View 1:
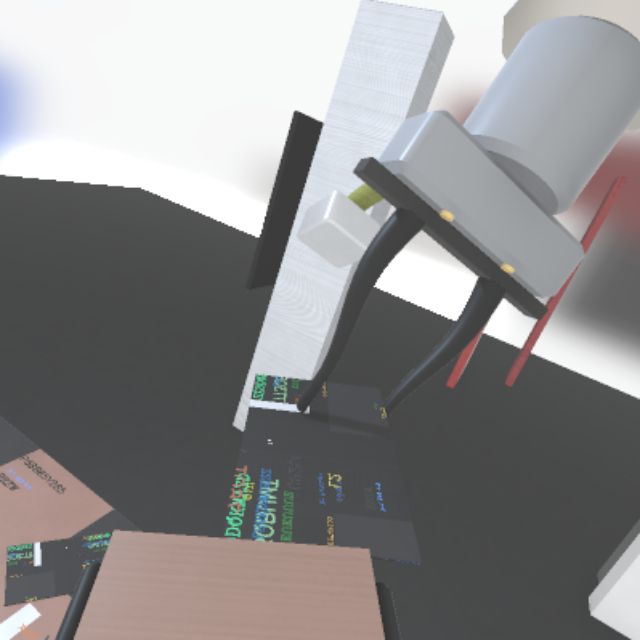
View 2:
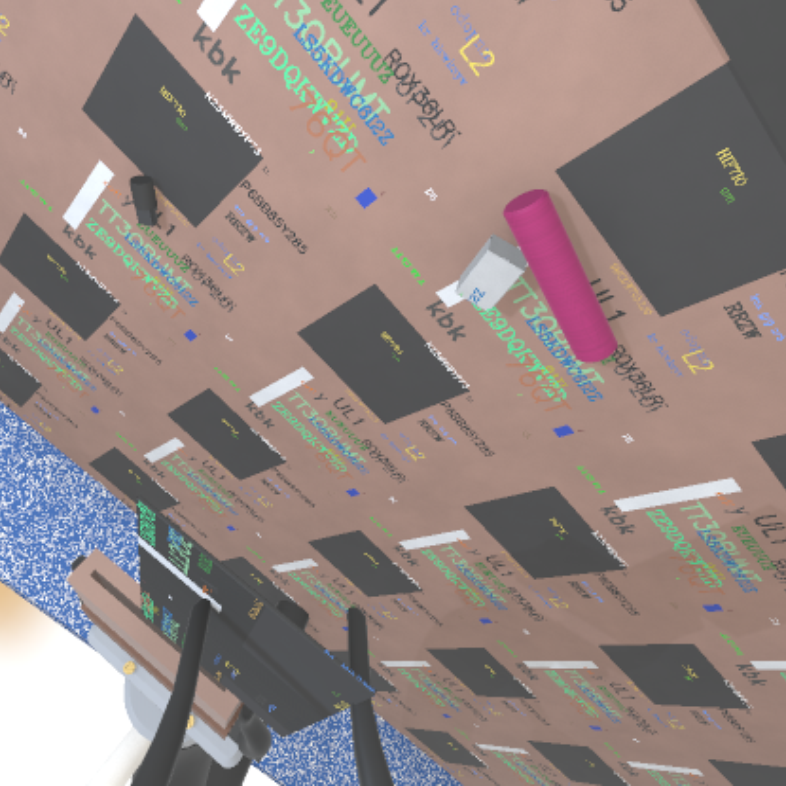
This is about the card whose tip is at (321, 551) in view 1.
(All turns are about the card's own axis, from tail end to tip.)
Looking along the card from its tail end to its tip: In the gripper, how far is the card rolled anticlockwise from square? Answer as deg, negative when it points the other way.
-32
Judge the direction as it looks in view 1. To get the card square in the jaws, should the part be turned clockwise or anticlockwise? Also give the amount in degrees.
Clockwise, 32°
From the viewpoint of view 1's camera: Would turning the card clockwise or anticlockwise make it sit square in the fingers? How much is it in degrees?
Clockwise, 32°
